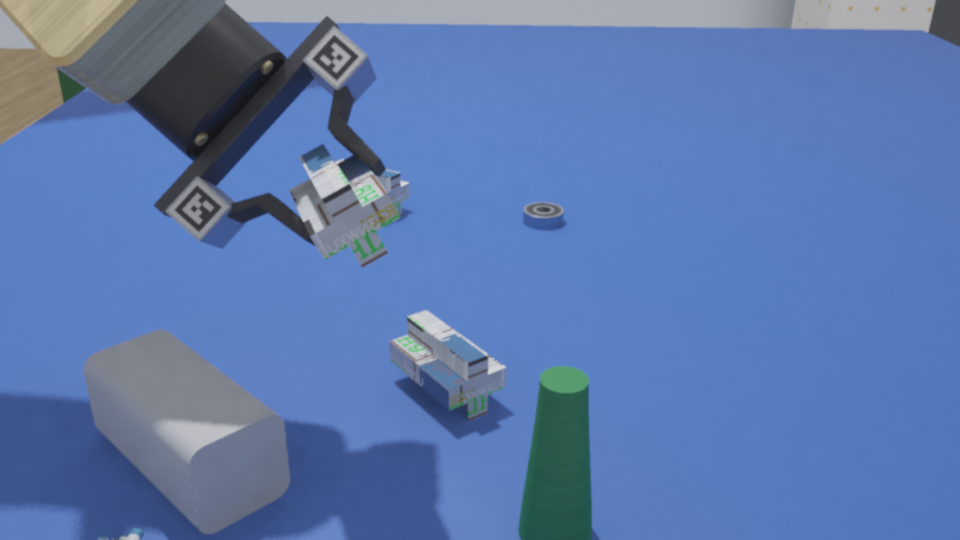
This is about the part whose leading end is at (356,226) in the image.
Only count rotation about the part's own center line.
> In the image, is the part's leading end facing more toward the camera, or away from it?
Toward
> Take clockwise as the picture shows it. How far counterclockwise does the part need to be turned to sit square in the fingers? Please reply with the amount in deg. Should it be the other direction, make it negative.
17
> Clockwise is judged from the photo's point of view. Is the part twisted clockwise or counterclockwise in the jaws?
Clockwise
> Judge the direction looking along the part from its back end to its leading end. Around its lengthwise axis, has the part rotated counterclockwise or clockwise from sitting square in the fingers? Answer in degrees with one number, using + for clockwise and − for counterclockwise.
-17
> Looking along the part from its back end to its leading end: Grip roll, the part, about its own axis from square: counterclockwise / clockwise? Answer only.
Counterclockwise
